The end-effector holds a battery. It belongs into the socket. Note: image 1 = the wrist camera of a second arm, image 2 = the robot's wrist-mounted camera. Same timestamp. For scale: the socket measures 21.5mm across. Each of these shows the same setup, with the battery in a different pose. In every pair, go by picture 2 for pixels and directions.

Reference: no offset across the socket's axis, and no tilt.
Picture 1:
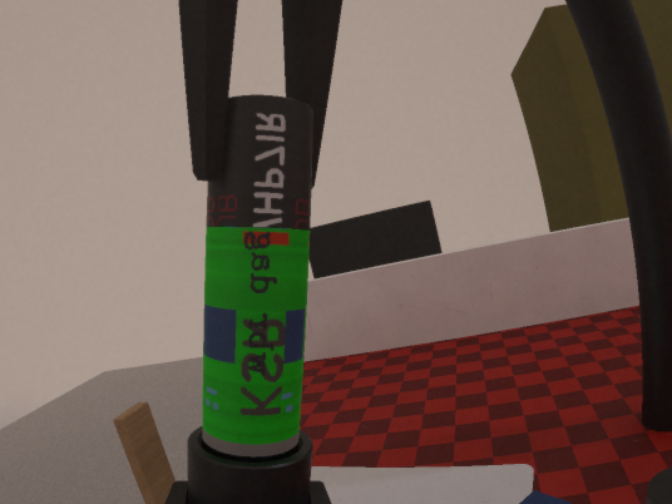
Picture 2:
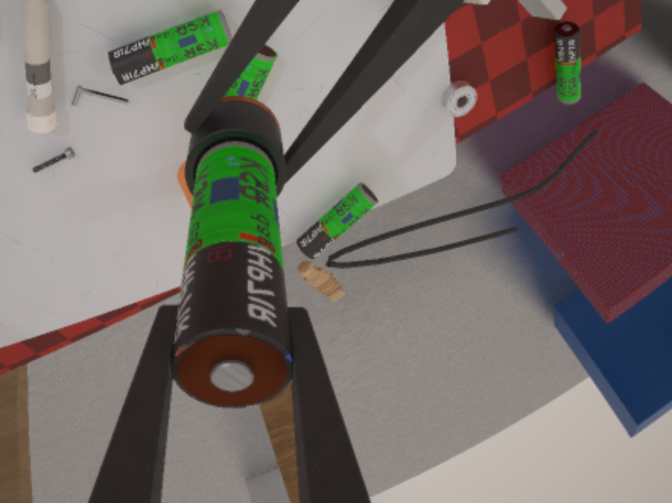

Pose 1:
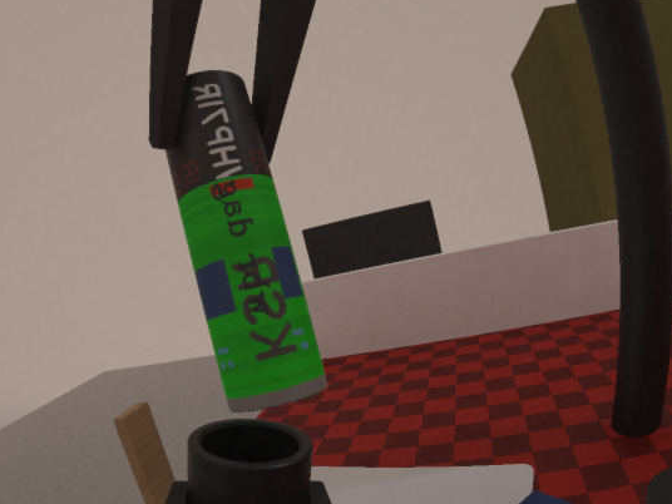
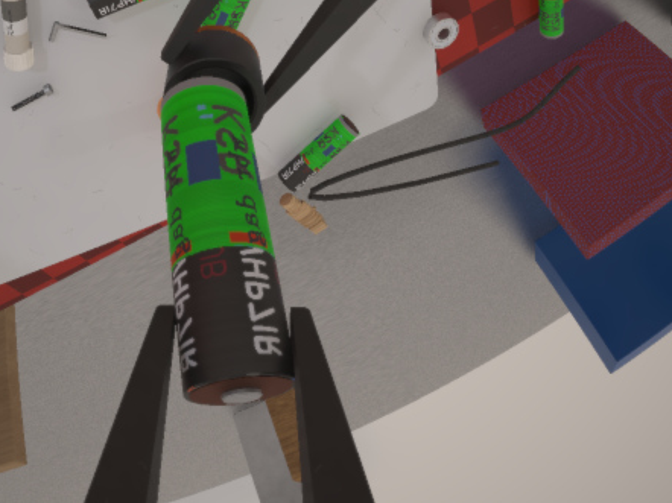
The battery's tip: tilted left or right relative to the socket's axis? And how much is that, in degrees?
Left, 7°

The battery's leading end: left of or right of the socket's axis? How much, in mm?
Left, 2.8 mm
